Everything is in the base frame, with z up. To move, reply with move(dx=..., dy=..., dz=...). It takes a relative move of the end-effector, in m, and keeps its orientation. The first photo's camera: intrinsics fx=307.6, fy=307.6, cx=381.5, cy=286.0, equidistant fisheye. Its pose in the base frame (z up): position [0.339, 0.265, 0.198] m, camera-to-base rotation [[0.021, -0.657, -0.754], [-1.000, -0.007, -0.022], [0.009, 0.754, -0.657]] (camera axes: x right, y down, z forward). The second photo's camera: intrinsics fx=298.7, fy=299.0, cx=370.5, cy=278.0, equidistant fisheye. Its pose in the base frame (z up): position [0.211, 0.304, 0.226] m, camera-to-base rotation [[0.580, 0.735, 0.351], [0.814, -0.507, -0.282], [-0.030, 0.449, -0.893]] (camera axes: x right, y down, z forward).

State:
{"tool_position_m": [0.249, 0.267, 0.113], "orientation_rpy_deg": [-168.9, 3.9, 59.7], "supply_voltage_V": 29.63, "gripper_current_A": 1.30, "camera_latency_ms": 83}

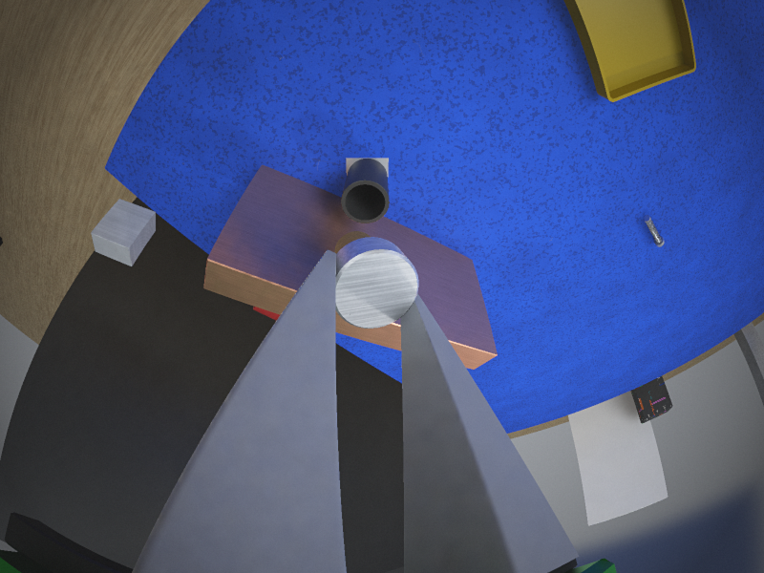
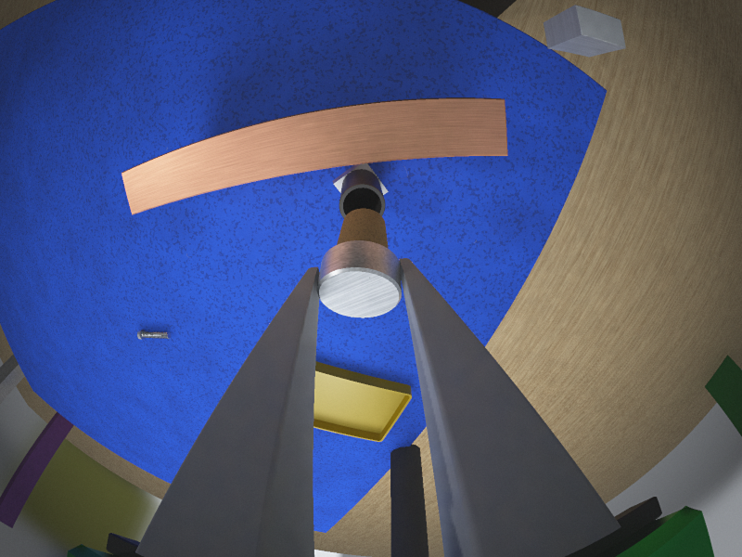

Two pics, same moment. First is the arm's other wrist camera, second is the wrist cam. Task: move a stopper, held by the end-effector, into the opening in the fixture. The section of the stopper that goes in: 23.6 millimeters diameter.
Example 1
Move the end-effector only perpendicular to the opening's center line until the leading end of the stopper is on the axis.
move(dx=0.005, dy=-0.003, dz=-0.001)
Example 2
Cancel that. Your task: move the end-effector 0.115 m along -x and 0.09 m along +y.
move(dx=-0.115, dy=0.090, dz=0.000)
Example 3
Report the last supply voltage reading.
29.63 V
